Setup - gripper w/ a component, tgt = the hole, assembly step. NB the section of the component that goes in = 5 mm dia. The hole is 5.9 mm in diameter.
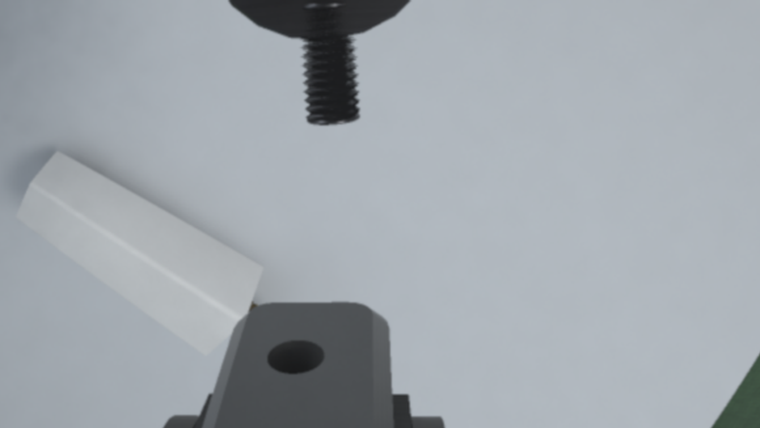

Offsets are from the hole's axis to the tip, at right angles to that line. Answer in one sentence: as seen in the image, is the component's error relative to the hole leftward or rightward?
Its error is rightward.
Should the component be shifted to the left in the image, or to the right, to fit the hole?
It should be shifted to the left.
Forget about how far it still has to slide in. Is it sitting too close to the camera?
No
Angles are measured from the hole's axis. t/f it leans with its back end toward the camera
false
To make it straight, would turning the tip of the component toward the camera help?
No
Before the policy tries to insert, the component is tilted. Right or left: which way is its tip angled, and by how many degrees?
Right, 3 degrees
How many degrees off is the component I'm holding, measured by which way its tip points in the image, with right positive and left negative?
3°
